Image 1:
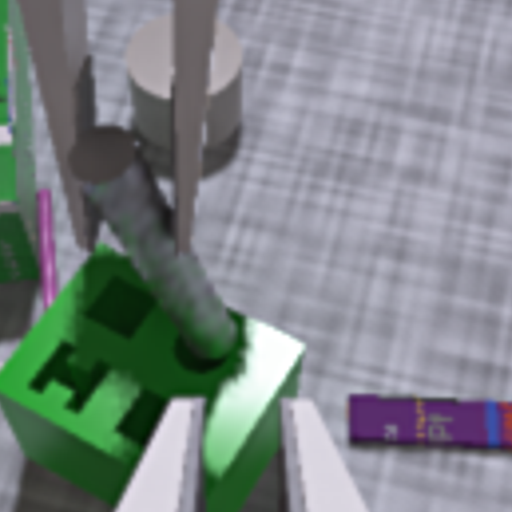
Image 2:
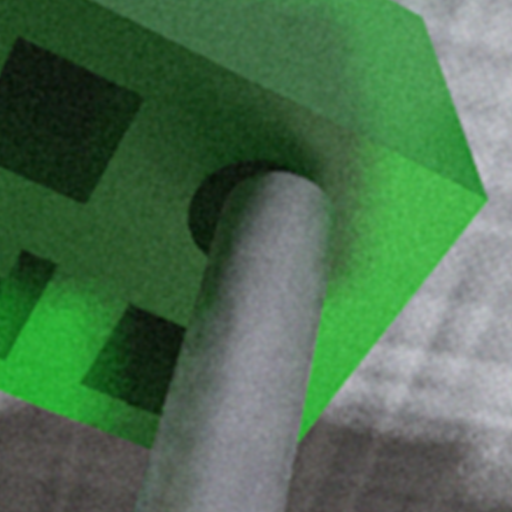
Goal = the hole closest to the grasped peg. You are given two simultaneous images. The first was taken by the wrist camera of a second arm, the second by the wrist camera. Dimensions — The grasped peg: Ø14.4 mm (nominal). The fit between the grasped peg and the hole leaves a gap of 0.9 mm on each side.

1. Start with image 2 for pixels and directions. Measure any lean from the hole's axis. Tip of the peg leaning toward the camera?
Yes

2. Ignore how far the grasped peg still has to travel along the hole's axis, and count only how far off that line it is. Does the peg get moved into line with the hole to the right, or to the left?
left

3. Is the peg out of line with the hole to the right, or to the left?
right

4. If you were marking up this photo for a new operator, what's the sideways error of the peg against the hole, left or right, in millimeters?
Right, 3 mm

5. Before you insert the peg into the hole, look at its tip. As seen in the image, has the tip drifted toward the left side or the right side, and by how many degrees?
The right side, 12 degrees

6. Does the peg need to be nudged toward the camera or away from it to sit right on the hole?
Away from it

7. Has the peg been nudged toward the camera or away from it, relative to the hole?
Toward it
